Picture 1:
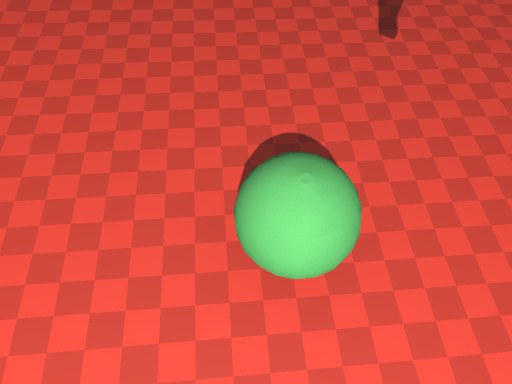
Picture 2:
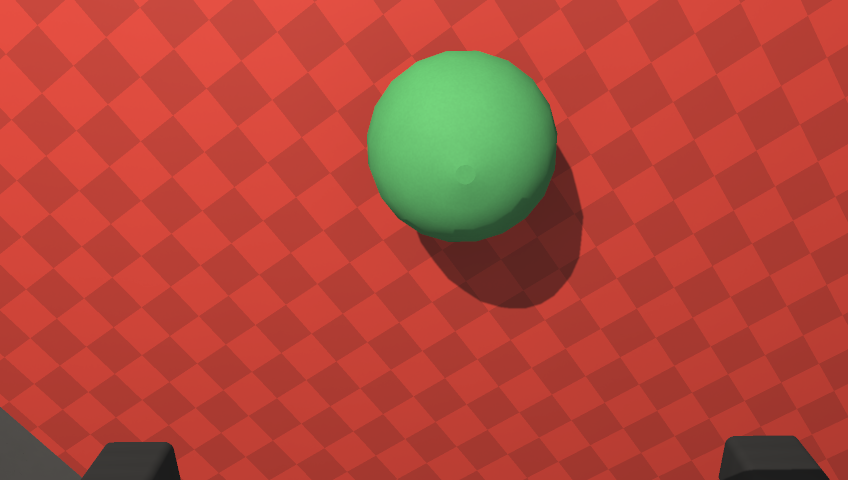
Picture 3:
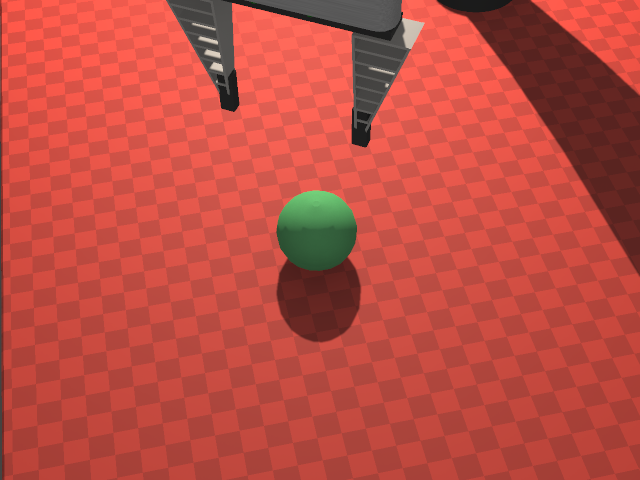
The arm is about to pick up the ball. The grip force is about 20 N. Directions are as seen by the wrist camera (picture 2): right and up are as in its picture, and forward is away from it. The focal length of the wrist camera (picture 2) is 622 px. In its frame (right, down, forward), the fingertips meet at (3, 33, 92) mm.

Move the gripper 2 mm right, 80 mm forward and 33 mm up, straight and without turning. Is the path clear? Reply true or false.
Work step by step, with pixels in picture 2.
Path of the gripper's tip: (446, 460) to (441, 238)
Height above the table: 151 mm to 64 mm
Nothing is in the way.
Answer: true
